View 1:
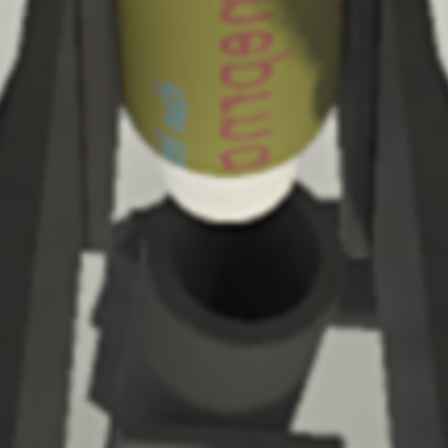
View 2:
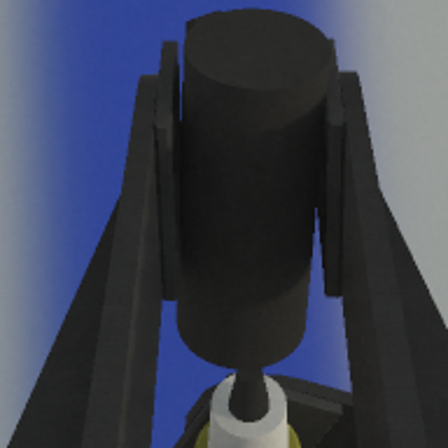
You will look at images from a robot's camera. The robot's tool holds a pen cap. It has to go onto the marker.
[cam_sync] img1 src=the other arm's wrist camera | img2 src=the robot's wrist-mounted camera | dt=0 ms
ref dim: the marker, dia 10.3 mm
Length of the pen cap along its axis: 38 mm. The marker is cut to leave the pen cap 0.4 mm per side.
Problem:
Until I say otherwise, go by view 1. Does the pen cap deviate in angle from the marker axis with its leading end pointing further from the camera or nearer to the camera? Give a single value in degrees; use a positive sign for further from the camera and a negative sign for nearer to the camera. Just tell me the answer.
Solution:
2

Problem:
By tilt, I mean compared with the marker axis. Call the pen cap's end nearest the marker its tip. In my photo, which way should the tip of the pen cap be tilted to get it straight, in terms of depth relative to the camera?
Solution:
Toward the camera

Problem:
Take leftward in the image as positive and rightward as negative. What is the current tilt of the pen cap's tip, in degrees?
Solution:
-7°

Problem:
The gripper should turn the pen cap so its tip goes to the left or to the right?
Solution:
So the tip goes to the left.

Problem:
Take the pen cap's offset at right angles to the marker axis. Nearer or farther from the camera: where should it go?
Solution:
nearer

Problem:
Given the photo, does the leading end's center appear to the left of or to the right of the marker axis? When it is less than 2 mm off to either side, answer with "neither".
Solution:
neither

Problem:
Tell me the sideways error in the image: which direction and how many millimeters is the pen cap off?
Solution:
Right, 1.3 mm
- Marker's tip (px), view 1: (228, 199)
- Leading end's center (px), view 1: (245, 251)
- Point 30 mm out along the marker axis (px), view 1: (228, 369)
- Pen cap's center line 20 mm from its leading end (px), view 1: (214, 367)
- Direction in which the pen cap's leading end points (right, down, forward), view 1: [0.12, -0.65, -0.75]
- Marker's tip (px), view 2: (249, 371)
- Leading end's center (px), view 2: (241, 322)
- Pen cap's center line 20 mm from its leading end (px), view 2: (249, 184)
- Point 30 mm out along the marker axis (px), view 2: (254, 196)
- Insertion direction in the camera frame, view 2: [-0.02, 0.81, 0.58]
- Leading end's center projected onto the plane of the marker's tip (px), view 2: (240, 380)
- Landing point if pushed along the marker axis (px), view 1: (246, 183)
